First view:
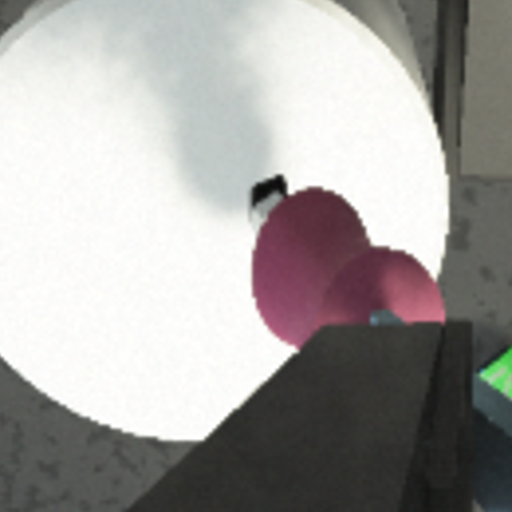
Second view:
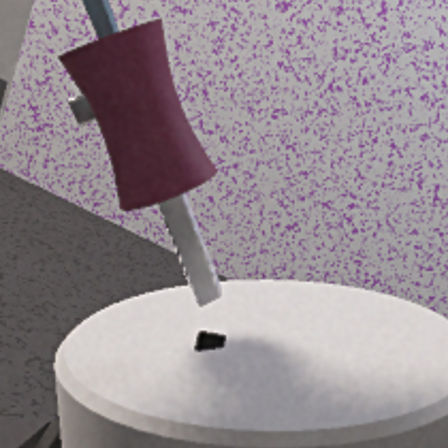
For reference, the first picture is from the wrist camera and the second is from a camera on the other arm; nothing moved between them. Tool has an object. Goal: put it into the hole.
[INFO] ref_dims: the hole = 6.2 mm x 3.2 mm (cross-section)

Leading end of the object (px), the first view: (266, 223)
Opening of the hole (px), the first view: (268, 207)
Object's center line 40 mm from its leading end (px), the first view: (456, 413)
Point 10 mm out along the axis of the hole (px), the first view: (265, 244)
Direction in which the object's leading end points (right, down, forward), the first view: [-0.44, -0.29, 0.85]
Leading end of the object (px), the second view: (210, 296)
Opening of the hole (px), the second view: (210, 340)
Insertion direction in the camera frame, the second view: [-0.01, 0.92, 0.39]
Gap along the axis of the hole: 5.0 mm
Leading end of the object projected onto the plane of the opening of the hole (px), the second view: (211, 341)
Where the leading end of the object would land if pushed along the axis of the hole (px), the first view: (267, 205)
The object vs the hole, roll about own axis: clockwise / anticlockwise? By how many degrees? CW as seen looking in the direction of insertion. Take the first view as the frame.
Anticlockwise, 3 deg
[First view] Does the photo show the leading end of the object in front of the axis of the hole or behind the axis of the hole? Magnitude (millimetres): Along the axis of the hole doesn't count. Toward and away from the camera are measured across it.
In front, 0.1 mm
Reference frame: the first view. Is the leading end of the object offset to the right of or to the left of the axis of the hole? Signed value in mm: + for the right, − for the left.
-0.1
